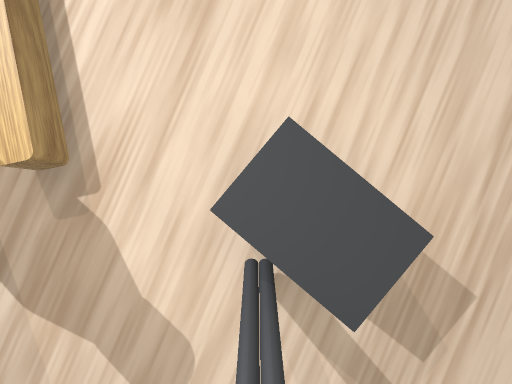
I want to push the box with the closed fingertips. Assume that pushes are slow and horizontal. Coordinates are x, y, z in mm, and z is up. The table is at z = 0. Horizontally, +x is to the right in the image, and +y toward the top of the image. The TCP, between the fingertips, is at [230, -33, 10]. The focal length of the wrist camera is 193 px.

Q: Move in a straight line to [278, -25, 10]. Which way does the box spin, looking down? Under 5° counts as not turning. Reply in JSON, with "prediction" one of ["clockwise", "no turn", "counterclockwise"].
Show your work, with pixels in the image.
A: The push goes from [258, 267] to [351, 253].
In the image, it goes mostly right.
The center of mass is at [306, 216]. Projected to the push's height, it's at [300, 214].
The push's line passes below the center of mass.
Pushing right, below the center of mass, turns it counterclockwise.
Answer: {"prediction": "counterclockwise"}
